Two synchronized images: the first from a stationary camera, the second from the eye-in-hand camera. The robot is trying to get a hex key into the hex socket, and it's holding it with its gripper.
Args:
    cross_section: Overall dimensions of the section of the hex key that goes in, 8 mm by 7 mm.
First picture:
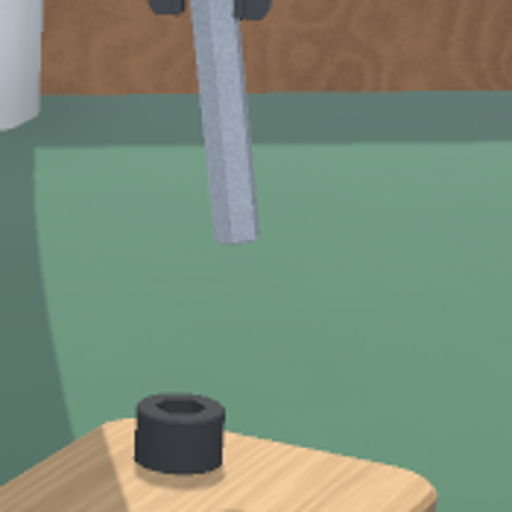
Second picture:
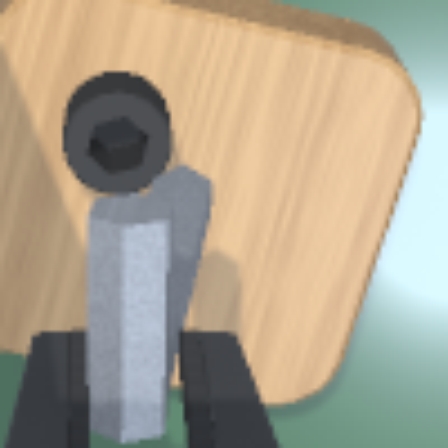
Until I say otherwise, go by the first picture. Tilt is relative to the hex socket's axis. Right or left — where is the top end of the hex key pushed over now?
It is pushed over to the left.
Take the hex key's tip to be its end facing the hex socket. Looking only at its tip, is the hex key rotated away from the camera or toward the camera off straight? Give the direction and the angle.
Toward the camera, 3°
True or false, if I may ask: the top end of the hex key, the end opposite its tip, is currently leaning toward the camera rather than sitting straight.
False
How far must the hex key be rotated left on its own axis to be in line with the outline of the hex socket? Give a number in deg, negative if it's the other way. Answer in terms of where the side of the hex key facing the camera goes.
13
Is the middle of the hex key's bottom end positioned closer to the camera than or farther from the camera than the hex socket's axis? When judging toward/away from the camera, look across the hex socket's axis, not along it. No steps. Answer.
Farther
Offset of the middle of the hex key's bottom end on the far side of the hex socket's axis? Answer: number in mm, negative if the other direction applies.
3.5
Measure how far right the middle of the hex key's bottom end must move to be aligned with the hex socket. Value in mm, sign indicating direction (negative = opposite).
-8.0
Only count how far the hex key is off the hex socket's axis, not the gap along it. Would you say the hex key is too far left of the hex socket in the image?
No
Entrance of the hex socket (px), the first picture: [180, 406]
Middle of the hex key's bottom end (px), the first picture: [237, 240]
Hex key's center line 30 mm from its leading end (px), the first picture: [220, 63]
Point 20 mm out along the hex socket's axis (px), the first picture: [186, 294]
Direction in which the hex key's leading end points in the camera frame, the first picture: [0.14, 0.96, 0.25]
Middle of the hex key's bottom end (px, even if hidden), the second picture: [183, 193]
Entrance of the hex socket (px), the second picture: [117, 145]
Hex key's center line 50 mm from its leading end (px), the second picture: [125, 391]
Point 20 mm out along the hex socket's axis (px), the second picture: [120, 202]
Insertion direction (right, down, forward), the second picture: [0.00, -0.38, 0.93]
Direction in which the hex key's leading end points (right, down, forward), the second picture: [0.16, -0.35, 0.92]
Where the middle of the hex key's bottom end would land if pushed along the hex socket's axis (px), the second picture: [171, 112]
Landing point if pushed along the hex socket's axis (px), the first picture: [228, 402]
